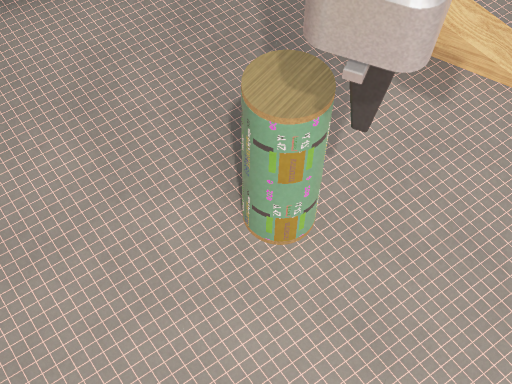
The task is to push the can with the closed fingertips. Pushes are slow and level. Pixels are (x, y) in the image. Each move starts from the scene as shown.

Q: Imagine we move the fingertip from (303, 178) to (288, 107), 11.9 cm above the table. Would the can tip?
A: Yes.

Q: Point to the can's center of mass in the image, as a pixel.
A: (283, 156)

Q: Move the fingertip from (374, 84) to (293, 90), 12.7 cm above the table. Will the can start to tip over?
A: Yes
